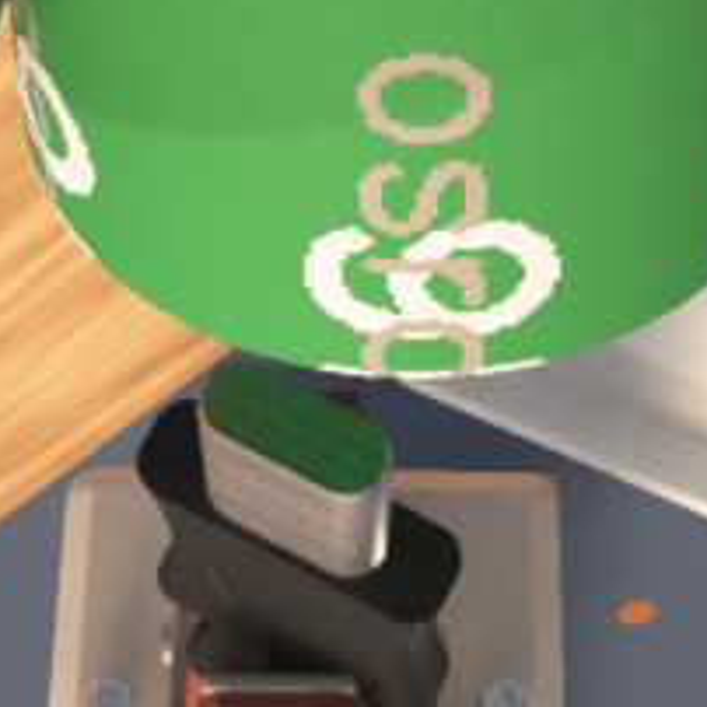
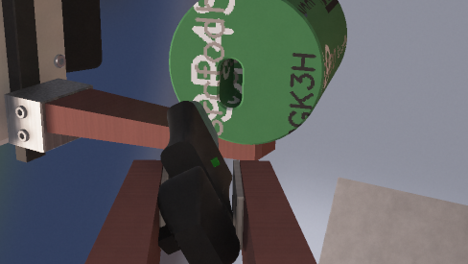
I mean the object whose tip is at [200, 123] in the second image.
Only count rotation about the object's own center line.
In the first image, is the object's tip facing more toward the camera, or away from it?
Toward

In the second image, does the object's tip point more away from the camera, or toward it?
Away

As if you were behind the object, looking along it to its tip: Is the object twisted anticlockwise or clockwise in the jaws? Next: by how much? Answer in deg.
Anticlockwise, 27°

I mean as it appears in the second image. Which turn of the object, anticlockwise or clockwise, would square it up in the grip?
Clockwise
